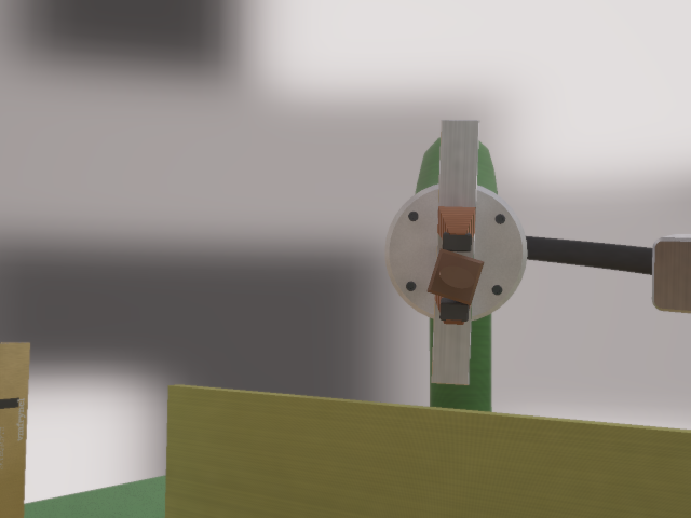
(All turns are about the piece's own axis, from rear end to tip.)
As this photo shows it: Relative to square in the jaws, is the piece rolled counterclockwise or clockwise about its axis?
Clockwise
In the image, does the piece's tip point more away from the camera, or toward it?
Toward
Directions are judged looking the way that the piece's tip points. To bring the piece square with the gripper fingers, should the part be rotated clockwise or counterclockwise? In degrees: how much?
Clockwise, 15.1 deg
